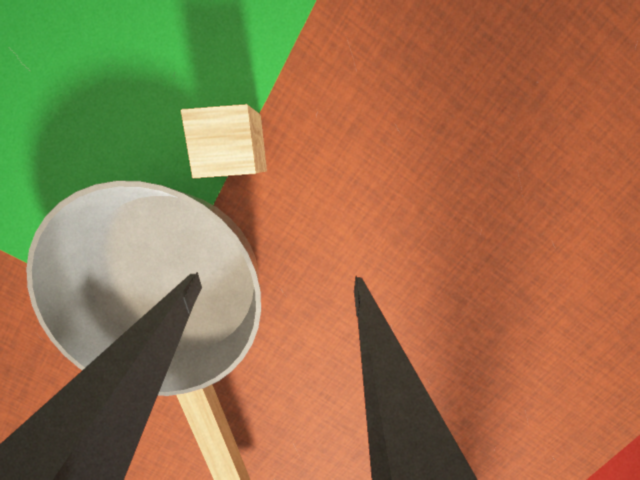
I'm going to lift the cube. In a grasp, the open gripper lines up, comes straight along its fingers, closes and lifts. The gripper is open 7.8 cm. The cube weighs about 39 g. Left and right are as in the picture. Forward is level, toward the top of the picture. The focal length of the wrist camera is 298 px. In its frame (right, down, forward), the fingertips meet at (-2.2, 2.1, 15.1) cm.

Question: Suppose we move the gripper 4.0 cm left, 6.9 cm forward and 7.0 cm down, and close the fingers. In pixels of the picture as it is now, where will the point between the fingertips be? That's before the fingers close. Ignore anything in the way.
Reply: (229, 146)

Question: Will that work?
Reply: Yes

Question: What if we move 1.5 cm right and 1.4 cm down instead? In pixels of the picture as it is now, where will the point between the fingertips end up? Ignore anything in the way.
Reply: (308, 272)

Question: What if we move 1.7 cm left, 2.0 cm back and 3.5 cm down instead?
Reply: (260, 289)

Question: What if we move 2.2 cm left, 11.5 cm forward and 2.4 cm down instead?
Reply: (230, 42)

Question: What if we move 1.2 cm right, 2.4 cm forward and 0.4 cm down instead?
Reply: (300, 233)

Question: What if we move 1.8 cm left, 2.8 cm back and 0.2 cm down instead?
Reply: (245, 329)

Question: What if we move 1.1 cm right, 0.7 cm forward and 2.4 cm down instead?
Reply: (301, 254)

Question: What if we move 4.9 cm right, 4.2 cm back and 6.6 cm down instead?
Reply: (356, 300)

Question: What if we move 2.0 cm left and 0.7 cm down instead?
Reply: (242, 276)
